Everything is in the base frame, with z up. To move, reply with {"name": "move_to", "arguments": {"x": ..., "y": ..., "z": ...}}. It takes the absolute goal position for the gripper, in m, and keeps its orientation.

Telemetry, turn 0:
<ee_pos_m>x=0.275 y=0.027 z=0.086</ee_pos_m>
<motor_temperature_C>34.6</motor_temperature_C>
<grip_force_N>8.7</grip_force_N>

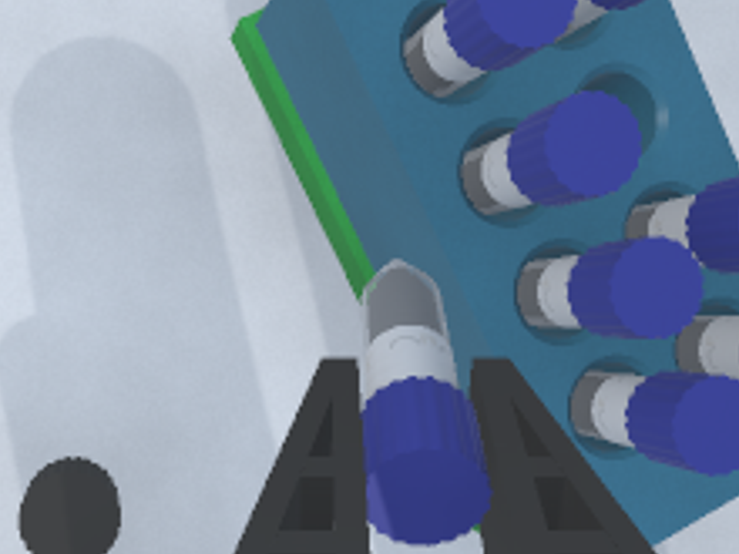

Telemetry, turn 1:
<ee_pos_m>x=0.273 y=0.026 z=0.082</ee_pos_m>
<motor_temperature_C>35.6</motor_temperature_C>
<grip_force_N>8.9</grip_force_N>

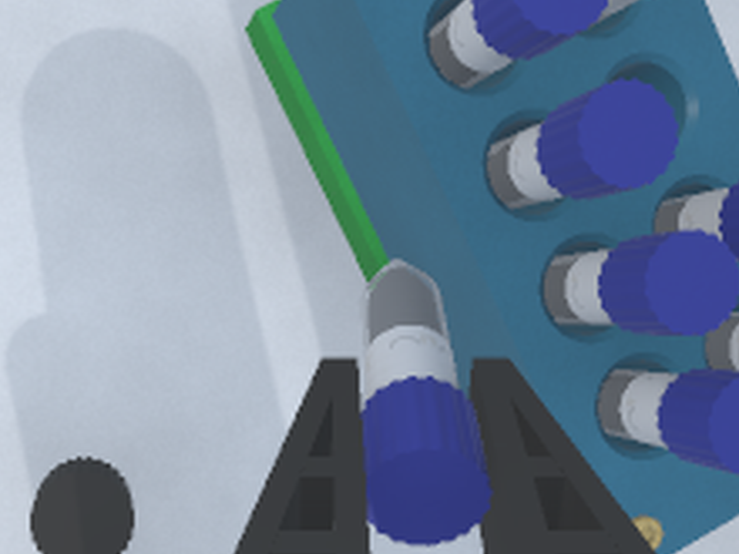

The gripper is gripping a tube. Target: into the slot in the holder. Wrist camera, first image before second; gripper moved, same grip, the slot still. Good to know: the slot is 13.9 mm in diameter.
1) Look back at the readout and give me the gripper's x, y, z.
x=0.273 y=0.026 z=0.082

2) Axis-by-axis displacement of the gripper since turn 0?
x=-0.002 y=-0.001 z=-0.004

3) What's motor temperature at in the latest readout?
35.6 C
